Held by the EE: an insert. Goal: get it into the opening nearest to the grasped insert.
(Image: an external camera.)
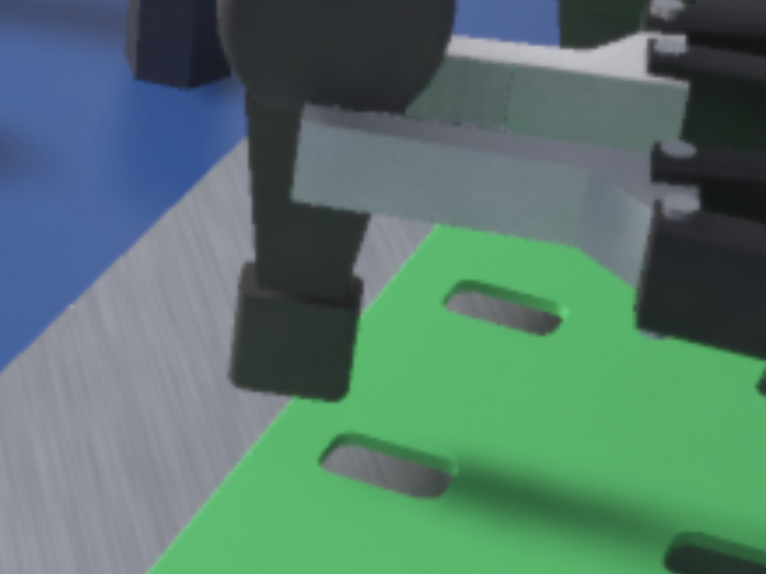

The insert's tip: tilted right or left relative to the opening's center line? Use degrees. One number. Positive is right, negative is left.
-2
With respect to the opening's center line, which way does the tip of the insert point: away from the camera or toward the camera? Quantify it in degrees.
Away, 1°
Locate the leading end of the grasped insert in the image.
[289, 378]
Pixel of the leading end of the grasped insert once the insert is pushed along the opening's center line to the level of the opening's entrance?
[284, 435]
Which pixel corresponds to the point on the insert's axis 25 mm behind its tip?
[308, 229]
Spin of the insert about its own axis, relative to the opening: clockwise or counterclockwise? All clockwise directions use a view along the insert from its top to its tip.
Counterclockwise
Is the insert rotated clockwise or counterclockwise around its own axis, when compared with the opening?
Counterclockwise
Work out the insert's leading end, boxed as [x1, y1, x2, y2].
[231, 355, 347, 402]
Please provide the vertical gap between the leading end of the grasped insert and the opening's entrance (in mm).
10 mm
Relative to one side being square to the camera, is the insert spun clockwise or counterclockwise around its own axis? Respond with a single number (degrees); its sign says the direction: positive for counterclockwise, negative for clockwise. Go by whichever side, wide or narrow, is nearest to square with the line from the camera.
-1
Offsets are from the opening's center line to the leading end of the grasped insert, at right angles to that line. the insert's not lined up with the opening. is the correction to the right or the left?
to the right
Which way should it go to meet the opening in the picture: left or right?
Right
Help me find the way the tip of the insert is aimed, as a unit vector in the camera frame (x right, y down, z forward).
[-0.10, 0.87, 0.49]
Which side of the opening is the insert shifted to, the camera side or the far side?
The far side, 5 mm.
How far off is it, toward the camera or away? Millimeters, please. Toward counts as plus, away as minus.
-5 mm
